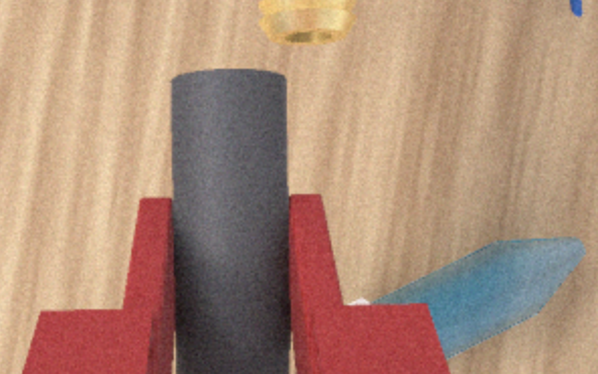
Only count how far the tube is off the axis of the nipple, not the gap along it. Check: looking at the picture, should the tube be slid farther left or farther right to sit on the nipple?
Farther right
